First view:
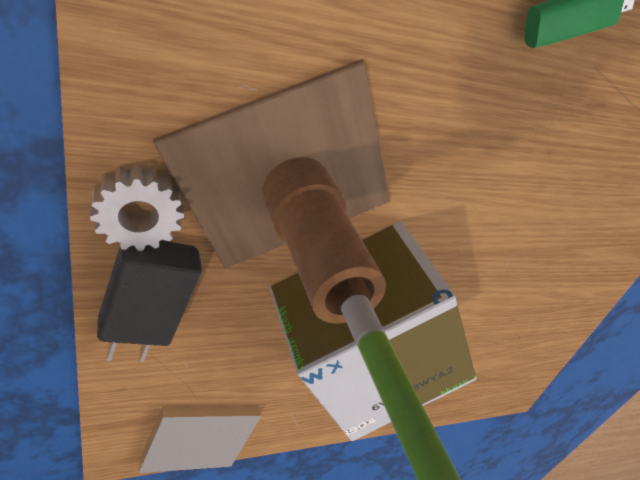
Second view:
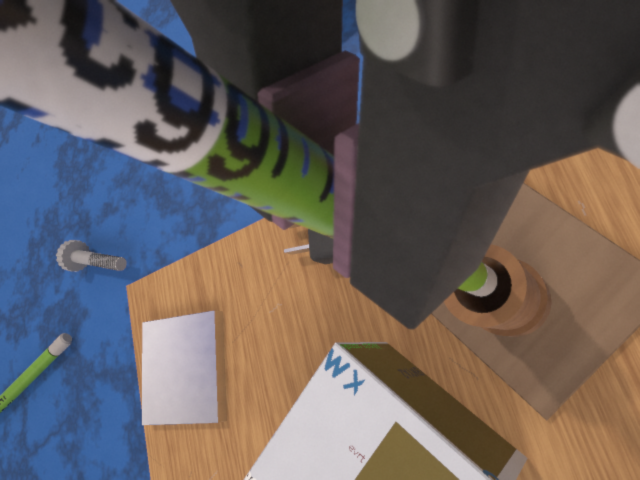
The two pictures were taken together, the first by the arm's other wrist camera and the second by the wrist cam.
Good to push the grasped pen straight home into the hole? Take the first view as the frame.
Yes. It's lined up and straight, so guide it straight in.

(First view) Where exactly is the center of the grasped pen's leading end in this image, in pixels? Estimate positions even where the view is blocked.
x=353, y=302

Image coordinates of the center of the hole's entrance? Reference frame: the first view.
x=349, y=296

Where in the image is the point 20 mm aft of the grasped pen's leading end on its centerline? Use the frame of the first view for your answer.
x=381, y=360

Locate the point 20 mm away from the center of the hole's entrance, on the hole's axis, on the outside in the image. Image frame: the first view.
x=376, y=351

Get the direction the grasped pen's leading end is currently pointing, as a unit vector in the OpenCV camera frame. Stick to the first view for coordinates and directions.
[-0.29, -0.62, 0.73]

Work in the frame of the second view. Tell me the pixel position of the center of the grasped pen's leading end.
x=481, y=281

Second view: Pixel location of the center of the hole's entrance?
x=481, y=284

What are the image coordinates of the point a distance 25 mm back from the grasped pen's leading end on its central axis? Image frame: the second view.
x=458, y=268

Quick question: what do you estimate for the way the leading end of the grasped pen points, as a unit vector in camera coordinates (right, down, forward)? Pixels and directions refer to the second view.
[0.49, 0.18, 0.85]

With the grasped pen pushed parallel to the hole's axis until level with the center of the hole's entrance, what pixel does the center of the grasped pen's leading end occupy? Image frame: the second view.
x=484, y=282

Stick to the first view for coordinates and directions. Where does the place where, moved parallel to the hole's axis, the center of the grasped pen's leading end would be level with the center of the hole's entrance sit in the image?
x=349, y=294
